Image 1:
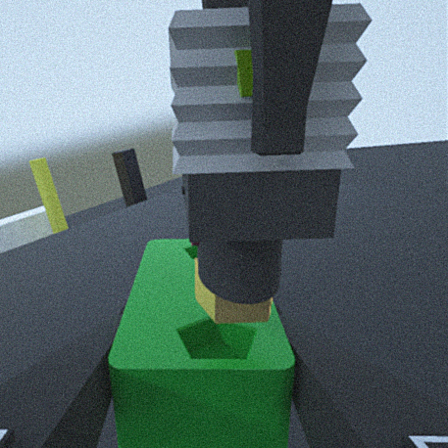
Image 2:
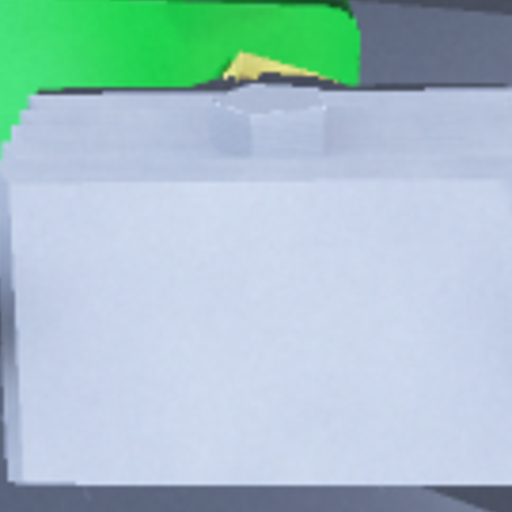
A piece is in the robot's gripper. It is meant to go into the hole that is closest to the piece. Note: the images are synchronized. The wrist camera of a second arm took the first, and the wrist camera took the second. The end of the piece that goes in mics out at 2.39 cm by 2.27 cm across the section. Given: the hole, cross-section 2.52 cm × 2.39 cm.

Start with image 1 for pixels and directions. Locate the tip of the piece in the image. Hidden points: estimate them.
(236, 306)

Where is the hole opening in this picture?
(217, 336)

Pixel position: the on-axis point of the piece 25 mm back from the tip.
(238, 226)

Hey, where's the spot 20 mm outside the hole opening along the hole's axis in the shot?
(217, 279)

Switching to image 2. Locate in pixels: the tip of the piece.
(269, 128)

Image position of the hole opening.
(253, 140)

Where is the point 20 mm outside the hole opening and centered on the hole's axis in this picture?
(256, 182)

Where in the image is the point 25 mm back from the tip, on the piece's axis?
(270, 183)

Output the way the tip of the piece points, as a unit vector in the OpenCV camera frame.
[0.05, -0.19, 0.98]

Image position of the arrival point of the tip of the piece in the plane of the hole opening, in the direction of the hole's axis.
(266, 106)

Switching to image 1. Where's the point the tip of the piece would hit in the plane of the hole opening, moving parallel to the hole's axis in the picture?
(235, 339)

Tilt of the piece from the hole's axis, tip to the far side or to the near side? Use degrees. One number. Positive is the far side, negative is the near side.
-1

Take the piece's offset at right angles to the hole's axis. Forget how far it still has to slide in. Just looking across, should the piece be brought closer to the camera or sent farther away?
farther away

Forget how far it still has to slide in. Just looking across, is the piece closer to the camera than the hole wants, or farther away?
closer

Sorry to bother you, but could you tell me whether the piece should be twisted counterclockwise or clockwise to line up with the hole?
Clockwise

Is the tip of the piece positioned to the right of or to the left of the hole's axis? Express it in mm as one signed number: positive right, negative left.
5.7

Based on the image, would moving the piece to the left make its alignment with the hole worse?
No
